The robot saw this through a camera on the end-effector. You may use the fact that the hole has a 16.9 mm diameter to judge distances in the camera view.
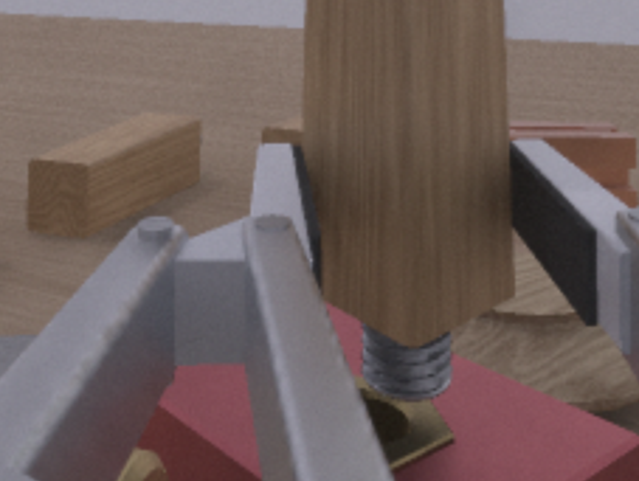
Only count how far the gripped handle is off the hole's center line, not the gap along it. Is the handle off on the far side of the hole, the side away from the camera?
Yes
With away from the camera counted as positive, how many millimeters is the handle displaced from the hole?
4.8 mm
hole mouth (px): (359, 414)
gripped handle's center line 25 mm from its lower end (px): (405, 232)
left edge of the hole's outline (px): (309, 411)
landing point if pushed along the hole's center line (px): (406, 404)
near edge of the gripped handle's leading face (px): (407, 401)
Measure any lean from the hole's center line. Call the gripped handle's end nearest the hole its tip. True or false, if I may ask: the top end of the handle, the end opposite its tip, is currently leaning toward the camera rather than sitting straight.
True
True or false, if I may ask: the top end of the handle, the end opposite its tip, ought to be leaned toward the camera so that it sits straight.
False
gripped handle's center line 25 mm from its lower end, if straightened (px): (404, 227)
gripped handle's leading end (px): (406, 376)
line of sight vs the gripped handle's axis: 60°
